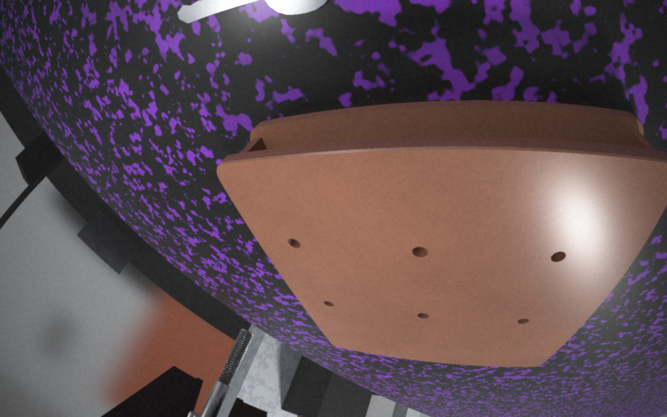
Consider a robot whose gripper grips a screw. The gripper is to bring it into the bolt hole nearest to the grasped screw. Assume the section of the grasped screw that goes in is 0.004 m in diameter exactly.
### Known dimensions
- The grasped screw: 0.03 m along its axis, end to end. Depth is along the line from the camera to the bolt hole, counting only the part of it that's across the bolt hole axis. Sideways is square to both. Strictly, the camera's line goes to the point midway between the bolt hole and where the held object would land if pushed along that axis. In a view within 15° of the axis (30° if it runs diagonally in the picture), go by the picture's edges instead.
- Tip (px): (247, 331)
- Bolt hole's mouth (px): (294, 243)
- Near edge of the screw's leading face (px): (248, 330)
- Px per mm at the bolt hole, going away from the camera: 1.8
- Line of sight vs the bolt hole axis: 58°
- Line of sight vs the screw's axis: 78°
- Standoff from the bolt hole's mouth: 28.8 mm
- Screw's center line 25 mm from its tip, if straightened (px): (209, 414)
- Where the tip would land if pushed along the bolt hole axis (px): (288, 250)
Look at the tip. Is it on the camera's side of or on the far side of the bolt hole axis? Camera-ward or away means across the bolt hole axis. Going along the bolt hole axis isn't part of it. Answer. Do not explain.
Far side
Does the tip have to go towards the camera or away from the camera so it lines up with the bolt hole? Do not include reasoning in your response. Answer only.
Towards
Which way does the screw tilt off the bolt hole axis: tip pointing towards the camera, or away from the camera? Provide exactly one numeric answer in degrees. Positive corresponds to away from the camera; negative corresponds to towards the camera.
0
